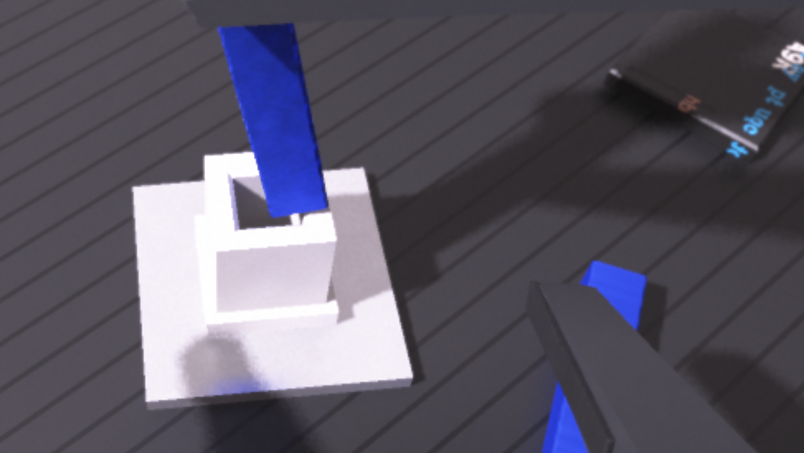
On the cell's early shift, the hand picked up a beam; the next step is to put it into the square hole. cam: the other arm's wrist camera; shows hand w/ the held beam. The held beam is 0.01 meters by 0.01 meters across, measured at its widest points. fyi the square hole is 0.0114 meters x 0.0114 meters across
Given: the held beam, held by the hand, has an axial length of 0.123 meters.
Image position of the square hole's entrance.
(268, 197)
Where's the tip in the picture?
(296, 190)
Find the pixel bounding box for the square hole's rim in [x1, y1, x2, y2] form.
[232, 169, 305, 226]
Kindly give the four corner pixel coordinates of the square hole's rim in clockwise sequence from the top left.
(232, 174), (296, 169), (305, 221), (239, 226)
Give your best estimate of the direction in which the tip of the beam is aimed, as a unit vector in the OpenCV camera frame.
[0.22, 0.59, 0.78]
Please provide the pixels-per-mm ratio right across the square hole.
5.8
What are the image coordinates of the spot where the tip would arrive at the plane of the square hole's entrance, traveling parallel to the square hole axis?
(296, 194)
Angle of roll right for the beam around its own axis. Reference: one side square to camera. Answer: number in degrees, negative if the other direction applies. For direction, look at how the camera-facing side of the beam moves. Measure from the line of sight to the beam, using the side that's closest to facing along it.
-4
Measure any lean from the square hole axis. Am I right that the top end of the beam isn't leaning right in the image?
Yes
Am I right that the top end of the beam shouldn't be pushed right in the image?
No
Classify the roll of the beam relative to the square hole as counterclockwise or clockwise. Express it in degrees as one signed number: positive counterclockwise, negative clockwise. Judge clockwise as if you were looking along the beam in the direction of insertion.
-2
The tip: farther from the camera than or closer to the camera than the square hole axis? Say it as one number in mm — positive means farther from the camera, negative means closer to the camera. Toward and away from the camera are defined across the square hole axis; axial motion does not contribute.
1.1
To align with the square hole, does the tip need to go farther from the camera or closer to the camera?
closer
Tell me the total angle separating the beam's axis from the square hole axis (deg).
12°
